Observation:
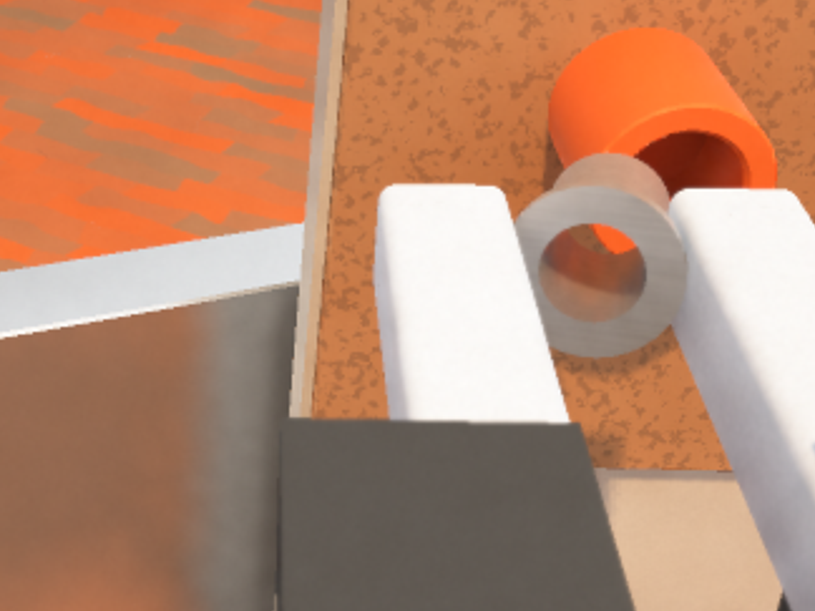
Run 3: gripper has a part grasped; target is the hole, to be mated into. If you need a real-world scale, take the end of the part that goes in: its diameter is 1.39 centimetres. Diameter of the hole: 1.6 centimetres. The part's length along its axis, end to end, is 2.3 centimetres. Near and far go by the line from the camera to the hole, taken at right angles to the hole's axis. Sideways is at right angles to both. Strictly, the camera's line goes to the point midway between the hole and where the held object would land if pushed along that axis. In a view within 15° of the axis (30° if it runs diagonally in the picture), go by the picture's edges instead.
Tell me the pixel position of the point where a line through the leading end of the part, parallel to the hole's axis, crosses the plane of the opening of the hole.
(583, 157)
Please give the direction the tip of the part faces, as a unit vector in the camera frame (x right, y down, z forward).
[0.31, -0.32, 0.90]
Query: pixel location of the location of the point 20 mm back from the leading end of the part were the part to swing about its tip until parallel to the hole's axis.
(653, 304)
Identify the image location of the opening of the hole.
(681, 191)
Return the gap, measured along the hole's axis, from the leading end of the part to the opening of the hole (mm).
13.2 mm
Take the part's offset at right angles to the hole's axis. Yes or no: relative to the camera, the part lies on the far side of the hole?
No
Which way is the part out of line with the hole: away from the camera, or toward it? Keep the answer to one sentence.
It is out of line toward the camera.
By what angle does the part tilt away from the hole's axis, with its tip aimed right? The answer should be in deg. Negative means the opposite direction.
+10
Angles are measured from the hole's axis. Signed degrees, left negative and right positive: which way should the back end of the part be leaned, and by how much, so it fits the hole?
+10°
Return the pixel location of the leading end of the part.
(608, 210)
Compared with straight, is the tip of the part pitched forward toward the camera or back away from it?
The tip is pitched back away from the camera.
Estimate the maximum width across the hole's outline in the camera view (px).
131 px
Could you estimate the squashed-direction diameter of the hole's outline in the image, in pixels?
104 px
